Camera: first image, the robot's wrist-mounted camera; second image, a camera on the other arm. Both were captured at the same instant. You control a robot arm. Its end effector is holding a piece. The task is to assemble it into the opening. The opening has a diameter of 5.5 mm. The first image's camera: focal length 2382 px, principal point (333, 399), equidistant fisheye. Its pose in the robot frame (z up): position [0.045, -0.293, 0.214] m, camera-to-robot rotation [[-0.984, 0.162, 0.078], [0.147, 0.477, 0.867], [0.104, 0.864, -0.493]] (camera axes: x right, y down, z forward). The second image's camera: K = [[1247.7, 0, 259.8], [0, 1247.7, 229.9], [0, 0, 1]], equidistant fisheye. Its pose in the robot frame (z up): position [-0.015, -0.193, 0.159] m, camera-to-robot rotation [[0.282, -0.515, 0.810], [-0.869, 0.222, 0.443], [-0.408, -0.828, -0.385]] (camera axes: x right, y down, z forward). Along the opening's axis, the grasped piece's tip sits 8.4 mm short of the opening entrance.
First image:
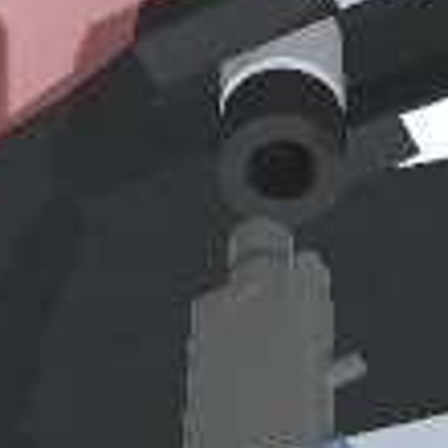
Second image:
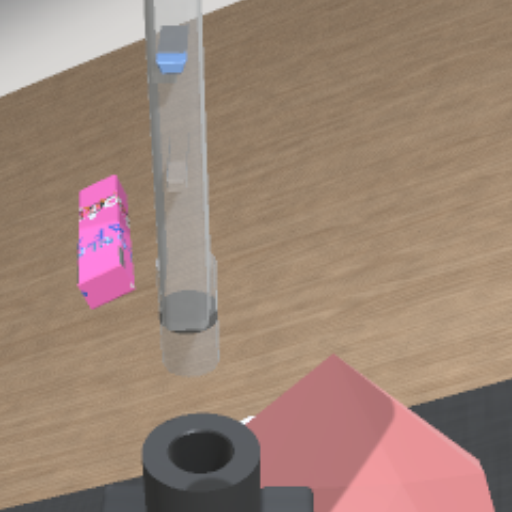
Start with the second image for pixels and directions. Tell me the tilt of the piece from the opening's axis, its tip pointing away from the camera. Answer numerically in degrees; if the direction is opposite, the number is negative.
0
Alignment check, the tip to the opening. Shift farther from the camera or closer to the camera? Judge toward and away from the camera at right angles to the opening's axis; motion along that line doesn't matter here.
Closer
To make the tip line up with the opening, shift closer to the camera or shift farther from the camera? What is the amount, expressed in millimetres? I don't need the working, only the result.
Closer, 2.1 mm
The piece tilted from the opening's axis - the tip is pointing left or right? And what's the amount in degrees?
Right, 1°
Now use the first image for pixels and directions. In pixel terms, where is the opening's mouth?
(282, 171)
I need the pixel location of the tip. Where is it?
(261, 243)
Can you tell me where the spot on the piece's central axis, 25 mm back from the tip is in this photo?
(258, 438)
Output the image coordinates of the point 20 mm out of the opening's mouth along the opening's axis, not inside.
(281, 308)
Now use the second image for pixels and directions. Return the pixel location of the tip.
(190, 360)
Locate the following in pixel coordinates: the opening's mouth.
(200, 450)
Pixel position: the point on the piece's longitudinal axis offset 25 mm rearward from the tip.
(177, 90)
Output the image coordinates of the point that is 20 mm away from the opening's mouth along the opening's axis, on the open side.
(194, 258)
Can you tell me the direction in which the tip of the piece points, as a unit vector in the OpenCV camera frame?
[0.01, 0.86, 0.52]
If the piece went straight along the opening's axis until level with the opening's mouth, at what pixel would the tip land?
(193, 435)
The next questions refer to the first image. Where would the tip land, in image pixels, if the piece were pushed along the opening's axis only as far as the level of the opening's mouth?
(262, 188)
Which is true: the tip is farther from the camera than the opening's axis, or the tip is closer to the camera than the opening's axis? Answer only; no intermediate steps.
Farther
